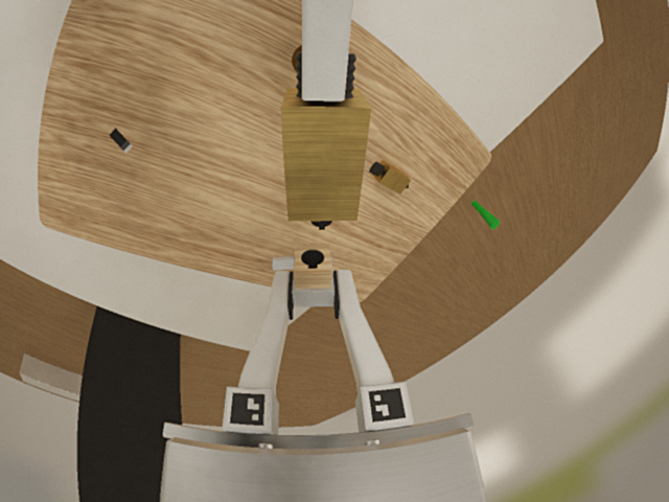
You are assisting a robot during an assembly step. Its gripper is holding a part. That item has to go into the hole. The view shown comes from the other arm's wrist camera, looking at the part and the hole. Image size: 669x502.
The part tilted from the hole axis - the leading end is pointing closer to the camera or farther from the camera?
farther
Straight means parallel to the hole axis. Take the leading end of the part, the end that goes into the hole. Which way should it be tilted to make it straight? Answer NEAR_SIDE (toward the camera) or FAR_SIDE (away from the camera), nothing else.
NEAR_SIDE
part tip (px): (321, 220)
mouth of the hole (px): (312, 257)
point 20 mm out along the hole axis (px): (312, 224)
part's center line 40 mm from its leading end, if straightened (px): (323, 126)
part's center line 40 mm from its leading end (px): (323, 128)
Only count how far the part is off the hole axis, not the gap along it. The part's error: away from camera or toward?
Toward the camera.
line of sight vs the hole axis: 45°
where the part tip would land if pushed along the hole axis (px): (320, 260)
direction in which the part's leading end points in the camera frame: [-0.05, 0.68, 0.73]
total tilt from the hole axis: 4°
